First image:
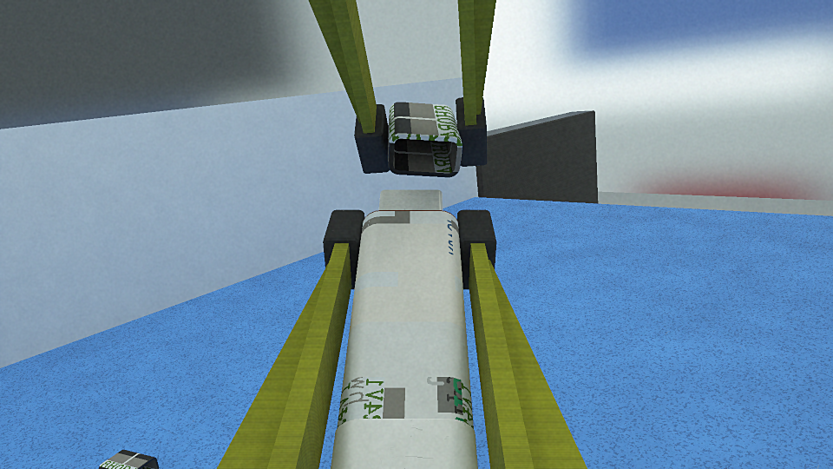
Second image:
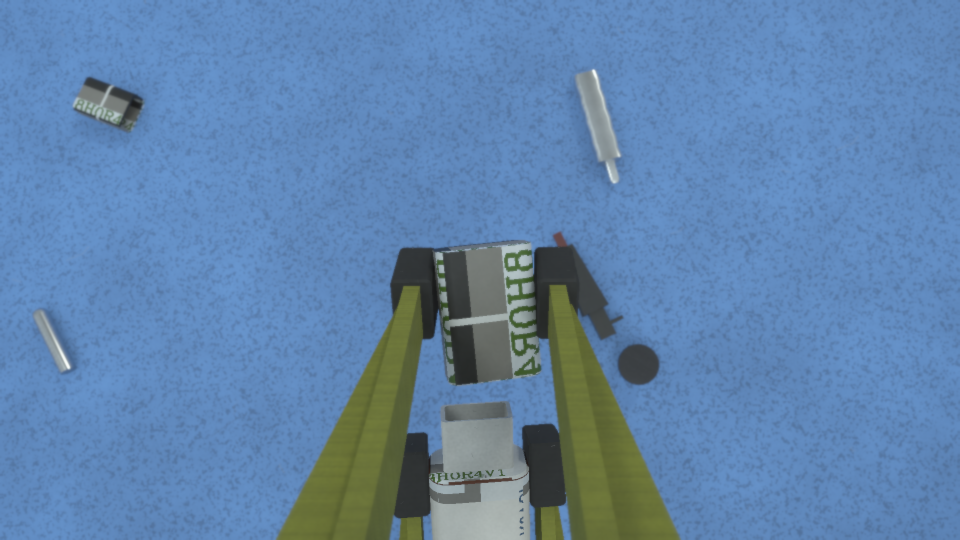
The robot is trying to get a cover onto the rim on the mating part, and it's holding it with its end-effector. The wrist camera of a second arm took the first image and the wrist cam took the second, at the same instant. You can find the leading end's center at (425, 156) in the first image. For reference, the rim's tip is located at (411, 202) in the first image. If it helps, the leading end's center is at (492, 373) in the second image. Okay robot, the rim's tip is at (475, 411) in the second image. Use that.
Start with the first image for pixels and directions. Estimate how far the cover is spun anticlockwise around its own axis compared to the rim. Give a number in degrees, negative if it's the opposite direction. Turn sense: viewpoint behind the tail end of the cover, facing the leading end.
+5.0
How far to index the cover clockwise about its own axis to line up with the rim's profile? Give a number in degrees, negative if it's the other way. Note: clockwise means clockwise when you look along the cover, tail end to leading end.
+5.0
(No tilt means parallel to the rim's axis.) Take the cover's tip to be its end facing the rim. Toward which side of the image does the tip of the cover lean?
Right
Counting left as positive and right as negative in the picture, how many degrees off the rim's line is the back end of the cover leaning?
2.6°
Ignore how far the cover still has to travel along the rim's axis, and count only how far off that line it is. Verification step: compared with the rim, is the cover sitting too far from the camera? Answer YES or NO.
NO
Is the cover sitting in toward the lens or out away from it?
in
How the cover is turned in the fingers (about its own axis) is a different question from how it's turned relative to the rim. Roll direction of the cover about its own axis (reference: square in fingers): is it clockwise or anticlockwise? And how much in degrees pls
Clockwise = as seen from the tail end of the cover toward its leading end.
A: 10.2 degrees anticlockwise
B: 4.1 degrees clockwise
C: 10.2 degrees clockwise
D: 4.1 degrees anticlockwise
A
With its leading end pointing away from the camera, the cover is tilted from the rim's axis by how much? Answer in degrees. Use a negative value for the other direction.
-9.0
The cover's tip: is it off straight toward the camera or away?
Toward, by 9.0°.
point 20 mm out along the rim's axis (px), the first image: (412, 163)
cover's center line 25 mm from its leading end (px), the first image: (421, 125)
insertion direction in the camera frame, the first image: [0.00, 0.63, -0.77]
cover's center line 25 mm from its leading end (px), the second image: (482, 261)
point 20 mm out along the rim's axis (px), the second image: (472, 332)
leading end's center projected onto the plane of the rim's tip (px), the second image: (494, 424)
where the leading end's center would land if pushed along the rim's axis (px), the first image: (425, 181)
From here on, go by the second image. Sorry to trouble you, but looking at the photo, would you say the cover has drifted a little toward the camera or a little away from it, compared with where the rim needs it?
toward
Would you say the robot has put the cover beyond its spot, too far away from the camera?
No
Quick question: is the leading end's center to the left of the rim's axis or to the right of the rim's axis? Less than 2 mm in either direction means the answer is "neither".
right
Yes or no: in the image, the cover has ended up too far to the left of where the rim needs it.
No
